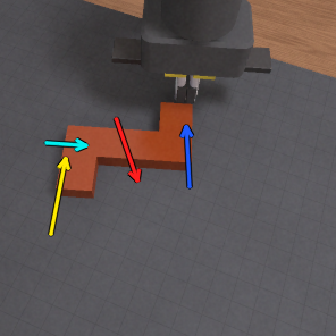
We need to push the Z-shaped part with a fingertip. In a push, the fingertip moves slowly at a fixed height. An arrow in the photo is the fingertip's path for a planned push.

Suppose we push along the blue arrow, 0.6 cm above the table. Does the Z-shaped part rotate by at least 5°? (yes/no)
yes
